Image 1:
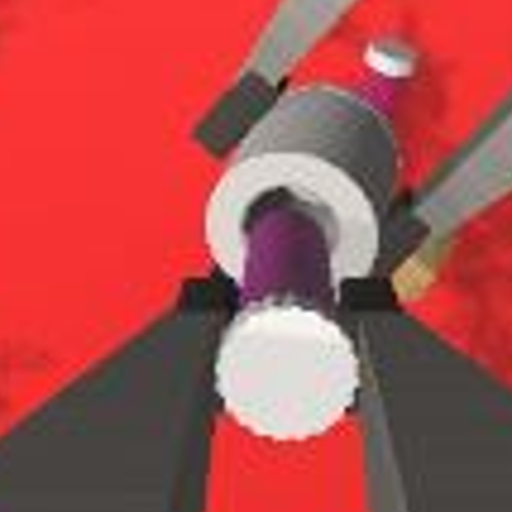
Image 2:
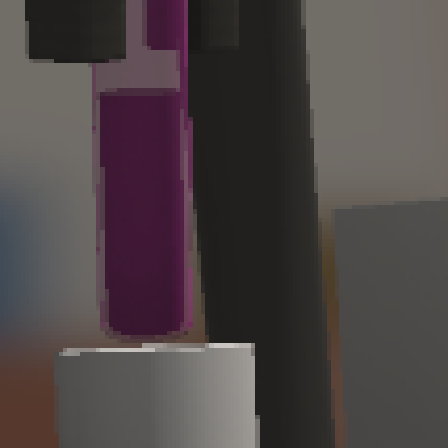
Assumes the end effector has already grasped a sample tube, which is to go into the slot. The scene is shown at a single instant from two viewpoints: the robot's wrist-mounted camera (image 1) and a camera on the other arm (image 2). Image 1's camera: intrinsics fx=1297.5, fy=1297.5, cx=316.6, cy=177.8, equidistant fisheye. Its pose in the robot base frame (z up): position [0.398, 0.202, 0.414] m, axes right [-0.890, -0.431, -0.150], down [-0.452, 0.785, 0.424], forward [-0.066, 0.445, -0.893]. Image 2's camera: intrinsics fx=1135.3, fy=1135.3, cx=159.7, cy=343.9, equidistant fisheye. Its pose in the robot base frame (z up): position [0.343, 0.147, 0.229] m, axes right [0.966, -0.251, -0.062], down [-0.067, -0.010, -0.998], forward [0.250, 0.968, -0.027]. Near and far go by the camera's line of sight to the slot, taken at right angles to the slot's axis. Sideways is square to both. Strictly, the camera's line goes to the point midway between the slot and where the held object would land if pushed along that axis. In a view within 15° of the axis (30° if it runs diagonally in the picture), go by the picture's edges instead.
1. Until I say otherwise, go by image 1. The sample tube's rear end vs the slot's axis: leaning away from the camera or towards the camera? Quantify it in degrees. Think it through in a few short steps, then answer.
Tip at (287, 248)
50 mm back along its center line: (287, 339)
If it were straight, that would be at (216, 419)
The difference has a component of 90.4 px towards the camera
At about 6.12 px/mm, that's 90.4 / 6.12 = 14.8 mm
Its rear end leans asin(14.8 / 50) = 17° that way, so its tip points away from the camera
So: 17 degrees towards
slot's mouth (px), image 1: (290, 232)
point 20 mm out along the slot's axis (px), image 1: (266, 290)
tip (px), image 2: (146, 330)
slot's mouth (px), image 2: (154, 348)
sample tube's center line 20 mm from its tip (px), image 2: (143, 197)
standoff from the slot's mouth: 2.6 mm
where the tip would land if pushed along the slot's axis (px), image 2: (147, 348)
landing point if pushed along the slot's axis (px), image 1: (290, 241)
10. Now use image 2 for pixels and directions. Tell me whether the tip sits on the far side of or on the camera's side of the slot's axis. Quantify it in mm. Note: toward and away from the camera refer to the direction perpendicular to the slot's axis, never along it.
1.3 mm to the far side
